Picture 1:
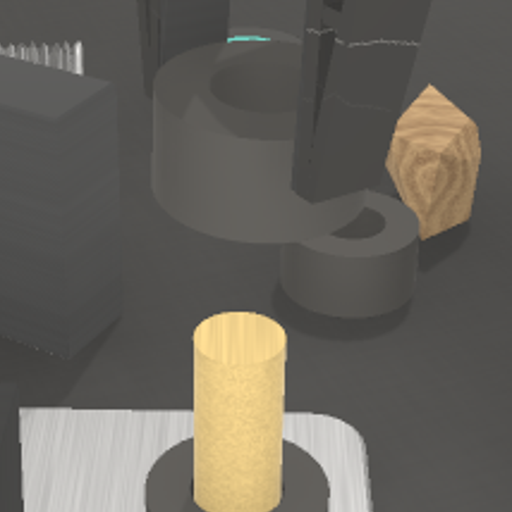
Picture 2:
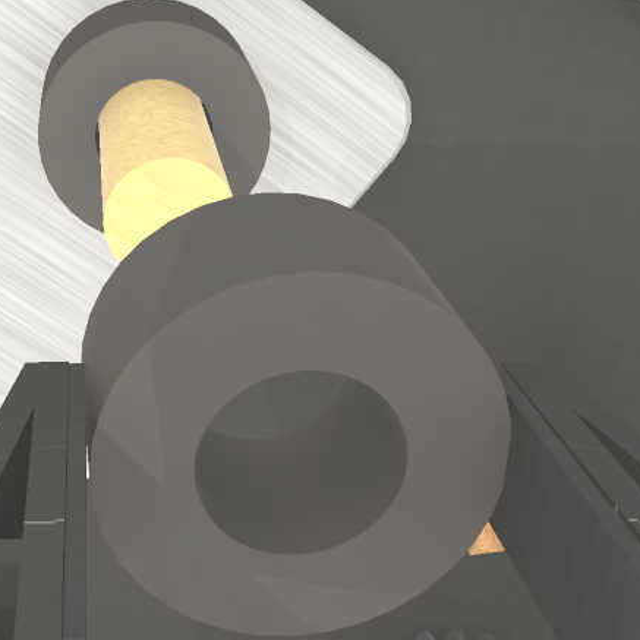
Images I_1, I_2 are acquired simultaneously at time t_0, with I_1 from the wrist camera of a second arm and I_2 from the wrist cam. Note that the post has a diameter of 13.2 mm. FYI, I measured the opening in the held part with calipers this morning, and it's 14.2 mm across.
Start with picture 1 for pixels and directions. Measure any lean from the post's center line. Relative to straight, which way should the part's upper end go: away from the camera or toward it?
Its upper end should go away from the camera.
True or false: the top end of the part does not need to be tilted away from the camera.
False
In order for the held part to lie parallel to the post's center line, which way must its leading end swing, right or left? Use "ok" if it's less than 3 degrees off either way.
ok
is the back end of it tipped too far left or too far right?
right
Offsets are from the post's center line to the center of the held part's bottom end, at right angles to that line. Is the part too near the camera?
Yes
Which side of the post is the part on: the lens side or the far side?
the lens side
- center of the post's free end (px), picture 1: (239,337)
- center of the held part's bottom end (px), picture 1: (259,187)
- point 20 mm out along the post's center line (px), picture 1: (241,215)
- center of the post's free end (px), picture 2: (170,221)
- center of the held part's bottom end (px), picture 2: (260,360)
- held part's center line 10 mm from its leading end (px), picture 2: (286,428)
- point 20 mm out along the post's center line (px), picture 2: (187,310)
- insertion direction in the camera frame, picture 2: [0.00, -0.37, 0.93]
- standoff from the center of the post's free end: 0.0270 m
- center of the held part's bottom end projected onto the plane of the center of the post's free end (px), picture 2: (222,229)
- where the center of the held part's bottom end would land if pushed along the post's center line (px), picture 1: (255,356)
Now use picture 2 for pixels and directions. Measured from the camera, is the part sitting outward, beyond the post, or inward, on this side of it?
Outward
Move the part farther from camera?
No
